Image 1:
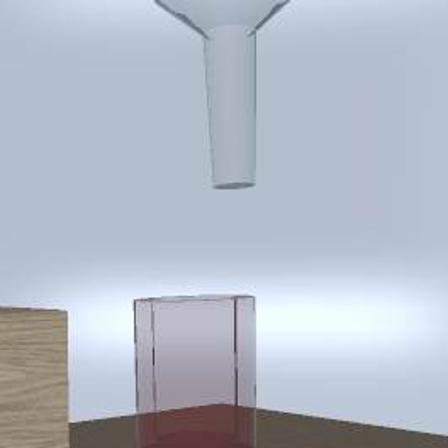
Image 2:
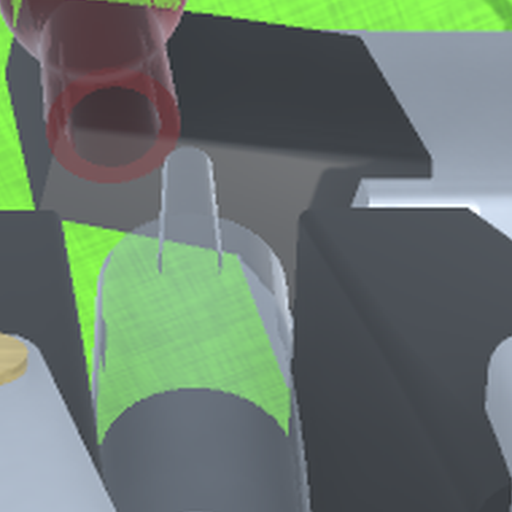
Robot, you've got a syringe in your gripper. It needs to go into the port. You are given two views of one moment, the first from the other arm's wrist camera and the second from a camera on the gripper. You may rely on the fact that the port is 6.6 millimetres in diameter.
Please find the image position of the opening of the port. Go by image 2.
(113, 127)
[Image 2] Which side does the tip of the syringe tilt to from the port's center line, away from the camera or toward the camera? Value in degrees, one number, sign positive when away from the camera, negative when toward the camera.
2
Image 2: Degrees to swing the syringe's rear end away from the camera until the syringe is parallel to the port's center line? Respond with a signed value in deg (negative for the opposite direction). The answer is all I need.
2
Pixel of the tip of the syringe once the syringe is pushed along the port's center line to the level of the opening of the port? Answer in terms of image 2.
(174, 103)
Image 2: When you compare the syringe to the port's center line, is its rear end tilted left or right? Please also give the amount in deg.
left, 5°
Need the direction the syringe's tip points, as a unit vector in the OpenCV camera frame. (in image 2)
[0.11, -0.53, 0.84]
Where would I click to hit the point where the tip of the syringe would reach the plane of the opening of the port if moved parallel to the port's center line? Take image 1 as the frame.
(235, 298)
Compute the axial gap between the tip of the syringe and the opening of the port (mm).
8 mm
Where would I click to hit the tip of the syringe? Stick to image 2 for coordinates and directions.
(187, 167)
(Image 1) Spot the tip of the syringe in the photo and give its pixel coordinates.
(234, 186)
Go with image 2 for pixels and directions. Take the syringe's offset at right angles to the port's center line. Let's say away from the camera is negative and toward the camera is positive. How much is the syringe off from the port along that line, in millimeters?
+1 mm
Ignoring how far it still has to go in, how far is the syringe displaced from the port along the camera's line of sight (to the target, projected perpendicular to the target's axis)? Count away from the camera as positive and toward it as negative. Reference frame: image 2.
-1 mm
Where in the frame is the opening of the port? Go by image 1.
(193, 298)
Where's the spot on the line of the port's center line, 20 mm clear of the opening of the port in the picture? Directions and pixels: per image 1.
(188, 33)
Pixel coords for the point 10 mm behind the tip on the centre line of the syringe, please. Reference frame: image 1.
(229, 49)
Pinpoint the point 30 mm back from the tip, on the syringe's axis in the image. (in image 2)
(195, 474)
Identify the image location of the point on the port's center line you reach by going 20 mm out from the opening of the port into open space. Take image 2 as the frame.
(137, 297)
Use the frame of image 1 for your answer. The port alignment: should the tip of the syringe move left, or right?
left
